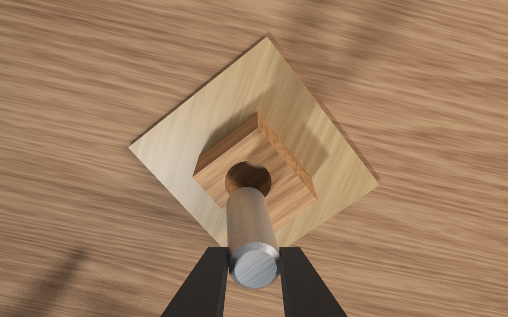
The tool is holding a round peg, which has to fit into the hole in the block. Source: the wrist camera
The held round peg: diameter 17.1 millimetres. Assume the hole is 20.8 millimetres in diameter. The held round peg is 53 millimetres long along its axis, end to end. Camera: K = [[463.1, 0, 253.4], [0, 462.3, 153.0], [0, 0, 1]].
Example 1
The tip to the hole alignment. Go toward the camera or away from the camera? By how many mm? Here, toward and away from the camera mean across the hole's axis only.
Toward, 4.9 mm
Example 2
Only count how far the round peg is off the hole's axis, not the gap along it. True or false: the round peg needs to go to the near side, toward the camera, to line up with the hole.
True
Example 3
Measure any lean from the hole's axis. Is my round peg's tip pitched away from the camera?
Yes.
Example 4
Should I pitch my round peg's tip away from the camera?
No.
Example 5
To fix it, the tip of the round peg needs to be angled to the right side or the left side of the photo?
It needs to be angled to the right side.
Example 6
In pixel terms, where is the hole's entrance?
(248, 182)
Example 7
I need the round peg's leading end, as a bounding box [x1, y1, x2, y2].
[230, 189, 261, 218]
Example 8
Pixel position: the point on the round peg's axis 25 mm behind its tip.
(249, 229)
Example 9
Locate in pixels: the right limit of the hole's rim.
(271, 183)
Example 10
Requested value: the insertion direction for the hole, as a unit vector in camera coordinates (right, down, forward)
[0.00, -0.35, 0.94]
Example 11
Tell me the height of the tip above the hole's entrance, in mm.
11.4 mm
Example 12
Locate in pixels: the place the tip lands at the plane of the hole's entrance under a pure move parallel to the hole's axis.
(246, 192)
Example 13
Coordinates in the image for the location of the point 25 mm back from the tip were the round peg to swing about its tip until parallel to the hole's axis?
(244, 234)
